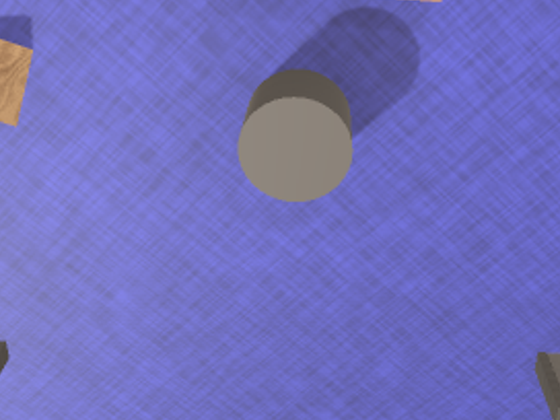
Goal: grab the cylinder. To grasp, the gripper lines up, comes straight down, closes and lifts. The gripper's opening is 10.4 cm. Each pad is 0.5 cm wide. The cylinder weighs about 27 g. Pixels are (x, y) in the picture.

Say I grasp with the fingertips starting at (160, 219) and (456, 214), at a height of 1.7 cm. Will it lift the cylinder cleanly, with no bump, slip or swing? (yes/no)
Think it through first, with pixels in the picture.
Way in: clear.
Between the pads: nothing. They close 1.0 cm to the side of it.
Answer: no
